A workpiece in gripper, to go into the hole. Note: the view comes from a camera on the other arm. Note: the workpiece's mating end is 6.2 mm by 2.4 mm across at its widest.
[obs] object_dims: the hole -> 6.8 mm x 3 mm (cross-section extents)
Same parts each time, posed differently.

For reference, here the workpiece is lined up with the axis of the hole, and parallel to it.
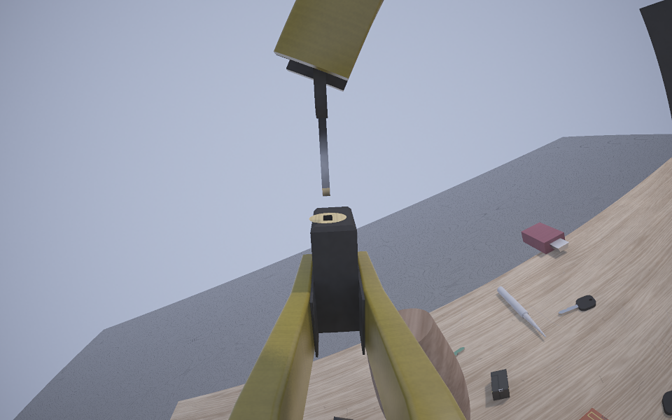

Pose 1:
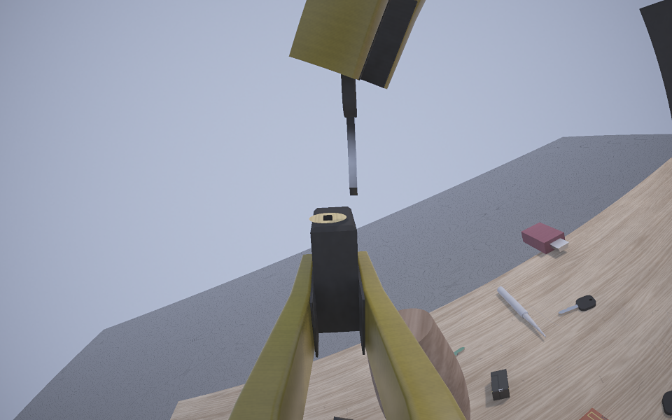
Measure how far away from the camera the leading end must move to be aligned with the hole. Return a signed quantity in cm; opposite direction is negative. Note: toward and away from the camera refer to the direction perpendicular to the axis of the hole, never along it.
+0.02

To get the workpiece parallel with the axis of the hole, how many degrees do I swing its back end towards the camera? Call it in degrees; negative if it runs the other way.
0

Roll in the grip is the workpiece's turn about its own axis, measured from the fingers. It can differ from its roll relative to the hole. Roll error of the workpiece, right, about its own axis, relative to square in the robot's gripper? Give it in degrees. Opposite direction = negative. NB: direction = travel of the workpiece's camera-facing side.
+21

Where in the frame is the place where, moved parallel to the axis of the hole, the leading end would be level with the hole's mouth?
(354, 216)

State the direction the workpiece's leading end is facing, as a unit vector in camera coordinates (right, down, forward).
[0.05, 0.97, 0.25]

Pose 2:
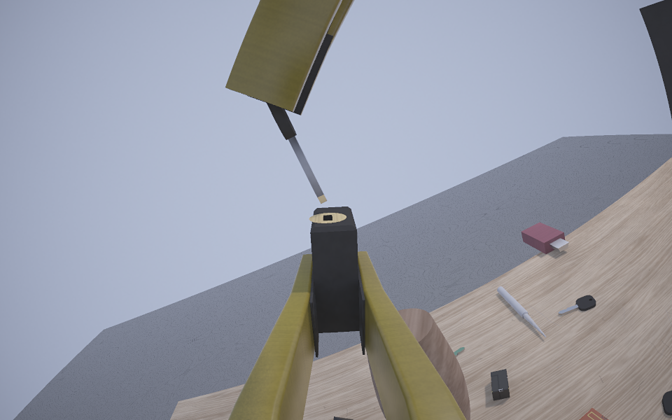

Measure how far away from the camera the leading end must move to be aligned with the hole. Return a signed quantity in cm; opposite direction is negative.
-0.75

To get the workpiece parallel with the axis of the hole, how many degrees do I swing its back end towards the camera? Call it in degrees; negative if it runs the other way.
-1

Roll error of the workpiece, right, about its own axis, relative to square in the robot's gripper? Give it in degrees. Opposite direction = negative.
+4

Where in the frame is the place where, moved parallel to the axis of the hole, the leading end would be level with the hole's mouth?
(324, 212)

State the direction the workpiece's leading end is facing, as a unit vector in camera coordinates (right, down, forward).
[0.43, 0.87, 0.26]
